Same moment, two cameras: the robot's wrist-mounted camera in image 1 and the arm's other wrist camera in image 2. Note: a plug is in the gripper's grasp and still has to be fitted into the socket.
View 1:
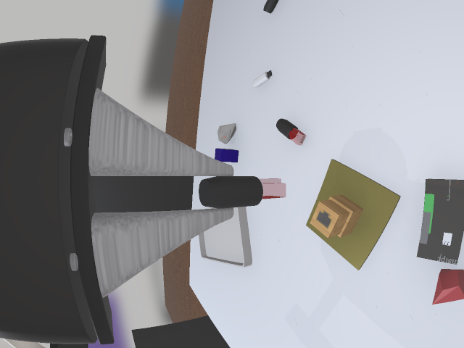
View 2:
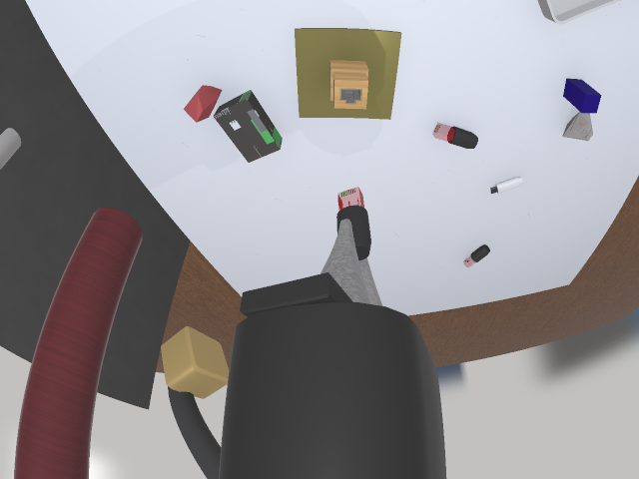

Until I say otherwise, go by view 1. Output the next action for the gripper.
Turn the plug 25 degrees clockwise, as seen from its tail end. Shift the plug 21.4 mm toward the bottom of the picture and 20.0 mm away from the viewer. Then slide it straight in.
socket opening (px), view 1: [323, 219]
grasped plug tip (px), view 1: [278, 189]
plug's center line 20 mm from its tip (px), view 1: [244, 191]
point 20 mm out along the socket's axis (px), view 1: [306, 223]
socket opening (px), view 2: [351, 94]
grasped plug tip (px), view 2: [350, 193]
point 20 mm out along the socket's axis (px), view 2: [353, 108]
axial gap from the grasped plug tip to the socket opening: 60.2 mm
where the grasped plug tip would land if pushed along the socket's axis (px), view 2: [344, 133]
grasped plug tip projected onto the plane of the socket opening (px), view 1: [342, 185]
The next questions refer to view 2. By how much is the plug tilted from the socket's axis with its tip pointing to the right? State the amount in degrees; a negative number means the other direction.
0
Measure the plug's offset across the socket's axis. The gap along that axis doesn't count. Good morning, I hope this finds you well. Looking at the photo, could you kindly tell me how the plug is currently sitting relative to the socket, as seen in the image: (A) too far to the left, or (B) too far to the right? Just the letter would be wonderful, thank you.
A
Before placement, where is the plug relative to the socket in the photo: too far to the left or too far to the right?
It's too far to the left.
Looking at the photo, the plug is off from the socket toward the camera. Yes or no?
No
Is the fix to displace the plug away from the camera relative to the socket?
No
